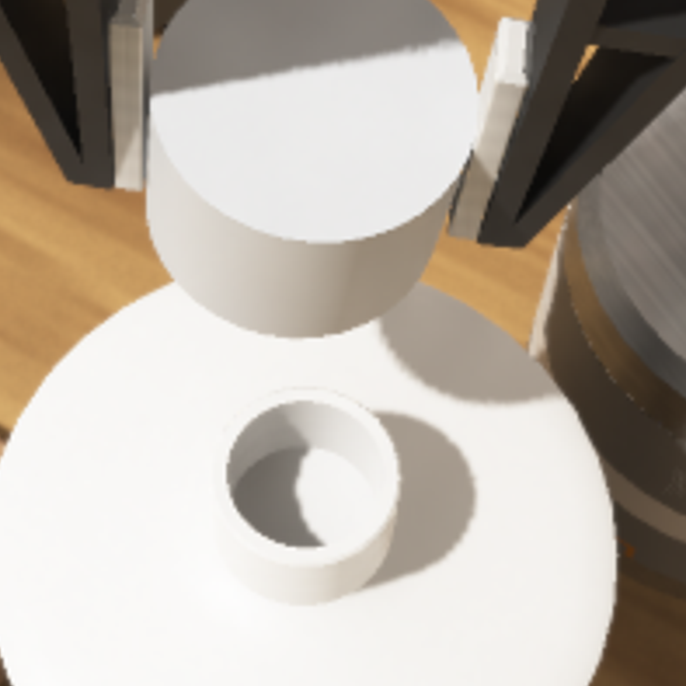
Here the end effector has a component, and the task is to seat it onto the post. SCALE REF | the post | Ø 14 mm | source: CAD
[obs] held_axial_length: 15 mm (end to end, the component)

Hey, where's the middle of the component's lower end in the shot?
[293, 204]

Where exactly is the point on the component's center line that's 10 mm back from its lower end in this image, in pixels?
[307, 135]

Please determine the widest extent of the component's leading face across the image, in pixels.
294

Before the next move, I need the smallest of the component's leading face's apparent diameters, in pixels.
261

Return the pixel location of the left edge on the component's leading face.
[146, 192]

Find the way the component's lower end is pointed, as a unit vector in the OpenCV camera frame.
[-0.10, 0.40, 0.91]

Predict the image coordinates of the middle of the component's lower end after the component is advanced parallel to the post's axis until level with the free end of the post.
[290, 301]

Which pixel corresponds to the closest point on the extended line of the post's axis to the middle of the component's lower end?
[310, 389]

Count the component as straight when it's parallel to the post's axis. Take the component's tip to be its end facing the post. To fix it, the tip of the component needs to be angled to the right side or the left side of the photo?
It needs to be angled to the right side.

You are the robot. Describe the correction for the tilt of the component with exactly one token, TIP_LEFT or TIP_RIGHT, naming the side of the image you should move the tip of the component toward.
TIP_RIGHT

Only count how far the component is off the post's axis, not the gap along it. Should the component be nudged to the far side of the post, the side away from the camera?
No

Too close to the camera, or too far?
Too far.

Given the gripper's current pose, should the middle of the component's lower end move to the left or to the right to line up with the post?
right

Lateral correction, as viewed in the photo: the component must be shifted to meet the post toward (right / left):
Right

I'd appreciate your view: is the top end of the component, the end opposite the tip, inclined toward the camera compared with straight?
Yes

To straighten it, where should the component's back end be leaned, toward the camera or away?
It should be leaned away from the camera.
